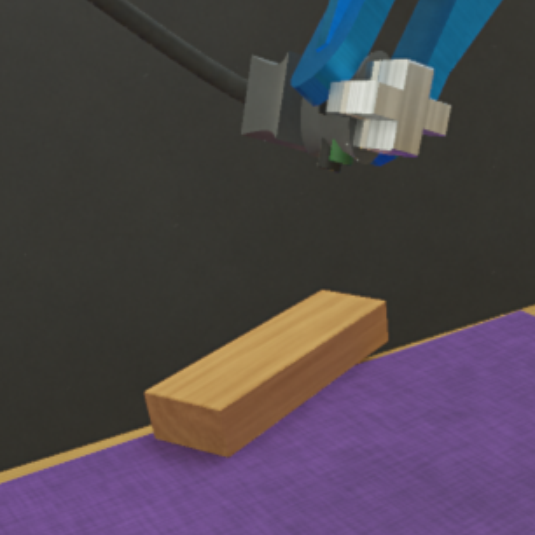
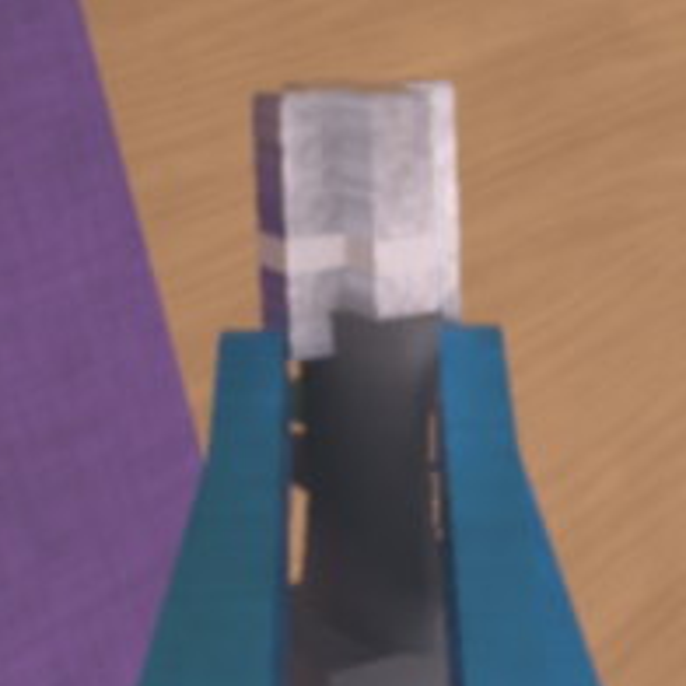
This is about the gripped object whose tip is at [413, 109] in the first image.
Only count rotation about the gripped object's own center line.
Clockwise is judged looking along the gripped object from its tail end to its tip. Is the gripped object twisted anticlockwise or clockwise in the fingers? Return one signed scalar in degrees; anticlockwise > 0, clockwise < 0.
-28

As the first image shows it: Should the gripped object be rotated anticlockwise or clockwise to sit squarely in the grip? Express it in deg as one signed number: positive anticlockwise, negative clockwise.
-28

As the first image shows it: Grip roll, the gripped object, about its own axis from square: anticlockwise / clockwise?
anticlockwise

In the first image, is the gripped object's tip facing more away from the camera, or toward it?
toward

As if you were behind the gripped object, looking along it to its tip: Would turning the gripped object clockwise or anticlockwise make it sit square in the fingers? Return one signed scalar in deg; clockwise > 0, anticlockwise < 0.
-28
